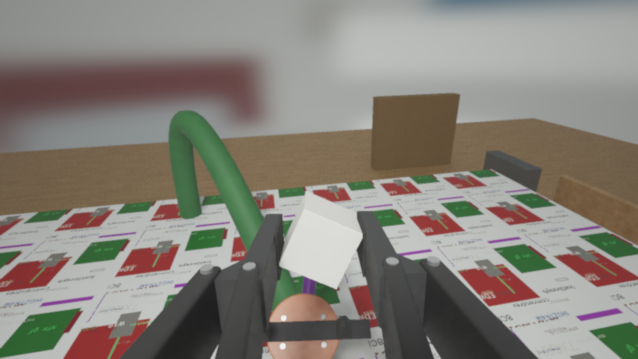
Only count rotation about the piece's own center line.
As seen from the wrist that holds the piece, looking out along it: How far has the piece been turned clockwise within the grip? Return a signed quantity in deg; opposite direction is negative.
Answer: 26

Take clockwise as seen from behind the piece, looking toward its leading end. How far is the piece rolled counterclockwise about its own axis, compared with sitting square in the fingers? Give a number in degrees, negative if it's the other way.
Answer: -26
